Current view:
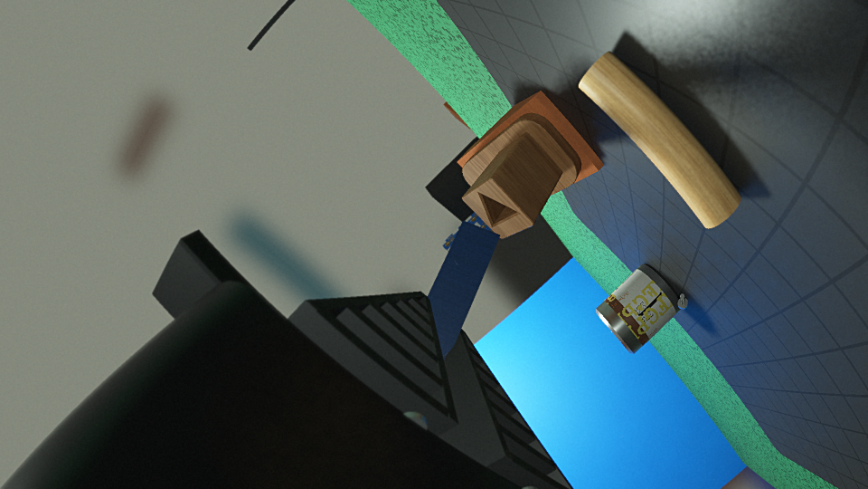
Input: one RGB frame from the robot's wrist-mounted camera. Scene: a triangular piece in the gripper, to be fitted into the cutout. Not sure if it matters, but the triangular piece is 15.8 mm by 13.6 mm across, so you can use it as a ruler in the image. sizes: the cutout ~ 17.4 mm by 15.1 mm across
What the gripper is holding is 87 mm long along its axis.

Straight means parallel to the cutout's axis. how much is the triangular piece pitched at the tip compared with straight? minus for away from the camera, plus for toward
+7°
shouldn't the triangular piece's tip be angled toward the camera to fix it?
no
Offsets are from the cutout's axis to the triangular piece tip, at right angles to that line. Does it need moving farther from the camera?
No.
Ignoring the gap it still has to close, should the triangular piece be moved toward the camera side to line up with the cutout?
Yes
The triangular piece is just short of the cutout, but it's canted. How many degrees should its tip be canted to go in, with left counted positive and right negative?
-11°
